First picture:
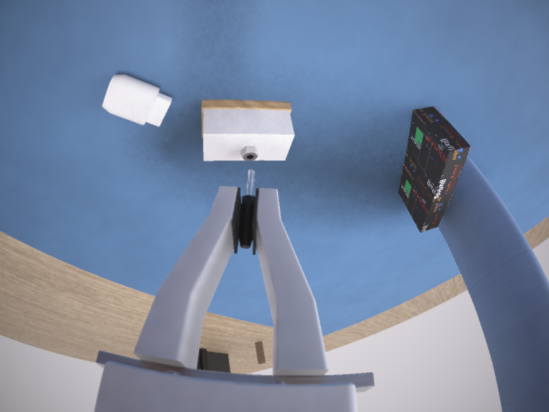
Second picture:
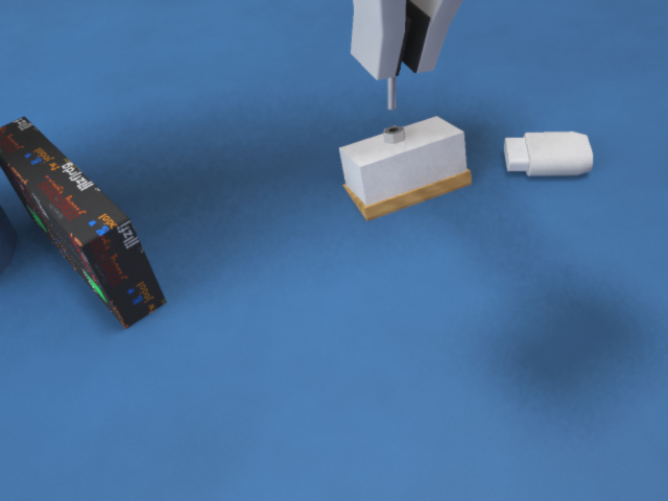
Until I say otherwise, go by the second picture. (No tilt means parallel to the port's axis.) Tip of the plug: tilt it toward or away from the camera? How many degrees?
Away, 5.4°
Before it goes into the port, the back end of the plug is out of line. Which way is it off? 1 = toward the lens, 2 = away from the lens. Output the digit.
2
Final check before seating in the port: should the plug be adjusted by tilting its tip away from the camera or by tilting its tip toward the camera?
It should be adjusted by tilting its tip 5.4° away from the camera.
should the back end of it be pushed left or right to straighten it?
left
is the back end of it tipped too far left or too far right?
right
